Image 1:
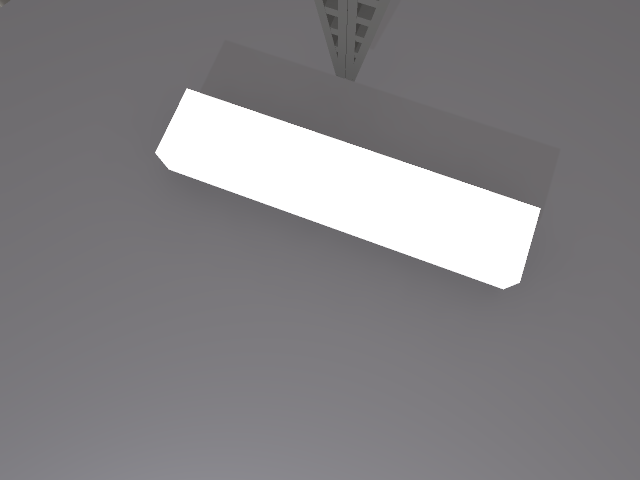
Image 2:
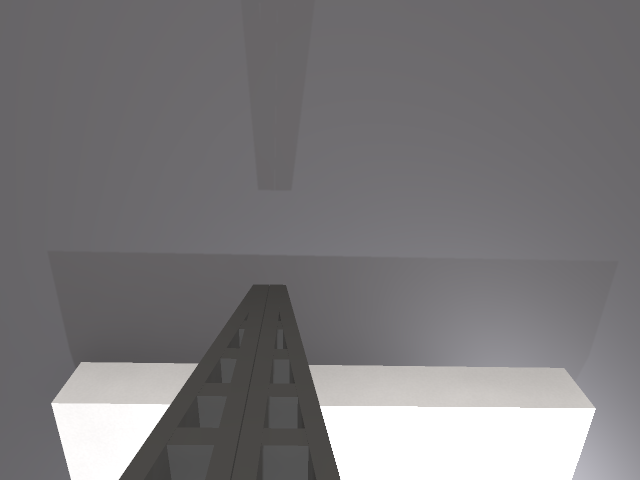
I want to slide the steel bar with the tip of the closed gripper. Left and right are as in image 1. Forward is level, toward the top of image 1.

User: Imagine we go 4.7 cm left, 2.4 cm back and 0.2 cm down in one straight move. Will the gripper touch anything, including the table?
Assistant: Yes
